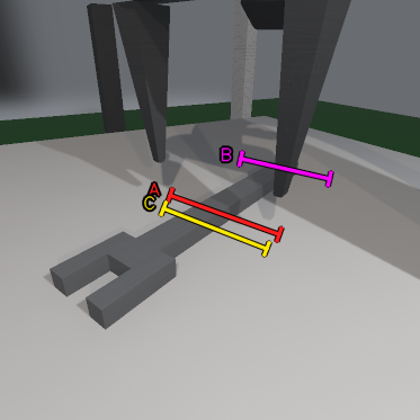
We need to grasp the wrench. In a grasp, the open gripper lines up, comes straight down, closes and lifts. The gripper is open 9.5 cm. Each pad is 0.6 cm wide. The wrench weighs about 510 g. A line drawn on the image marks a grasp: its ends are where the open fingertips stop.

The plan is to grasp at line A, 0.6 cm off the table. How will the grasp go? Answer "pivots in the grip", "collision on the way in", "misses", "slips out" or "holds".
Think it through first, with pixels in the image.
Open fingertips: (170, 195) and (279, 234)
Way in: clear.
The fingers overlap it by 0.5 cm from their tips.
Width at the pads: 1.9 cm
Once gripped, the pads press on it head-on.
Weight: about 510 g
Center of mass: (213, 212), 0.1 cm horizontally from the middle of where it's gripped
The pads can hold that.
Answer: holds
